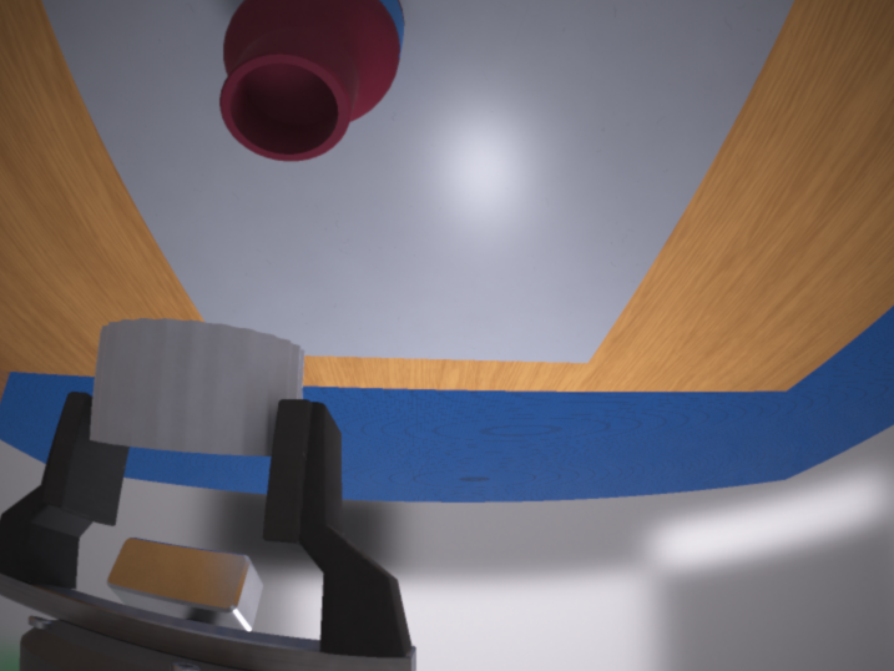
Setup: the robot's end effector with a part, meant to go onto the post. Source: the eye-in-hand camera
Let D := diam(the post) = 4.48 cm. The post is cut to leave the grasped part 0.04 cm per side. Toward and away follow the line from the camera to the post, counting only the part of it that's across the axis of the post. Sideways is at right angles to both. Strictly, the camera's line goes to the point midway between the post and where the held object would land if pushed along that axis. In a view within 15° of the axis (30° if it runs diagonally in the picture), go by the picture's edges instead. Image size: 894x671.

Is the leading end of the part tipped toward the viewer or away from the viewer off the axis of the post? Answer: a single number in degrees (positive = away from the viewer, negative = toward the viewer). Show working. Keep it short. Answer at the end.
If it were straight, the part would be seen about 64° from end-on
It's seen about 80° from end-on
Its back end leans 80 - 64 = 16° away from the viewer, so its leading end points toward the viewer
Answer: -16
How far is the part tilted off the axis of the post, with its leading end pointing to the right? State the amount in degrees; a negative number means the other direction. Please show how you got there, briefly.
Leading end at x=202, y=345
20 mm back along its center line: x=195, y=429
If it were straight, that would be at x=184, y=424
The difference has a component of 12.7 px to the right
At about 4.26 px/mm, that's 12.7 / 4.26 = 3.0 mm
Its back end leans asin(3.0 / 20) = 9° that way, so its leading end points to the left
Answer: -9
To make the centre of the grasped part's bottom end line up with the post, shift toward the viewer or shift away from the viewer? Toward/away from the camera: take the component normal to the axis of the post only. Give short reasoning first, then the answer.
Leading end at x=202, y=345, post at x=283, y=111
Gap along the axis ≈ 81.8 mm
Pushed straight on, it lands at x=273, y=135
Its miss has a component of 25.5 px away from the viewer
Scale that way ≈ 2.38 px/mm
Offset = 25.5 / 2.38 = 10.7 mm
Answer: Toward
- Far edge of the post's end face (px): x=263, y=156
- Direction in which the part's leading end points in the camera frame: [0.02, -0.98, 0.18]
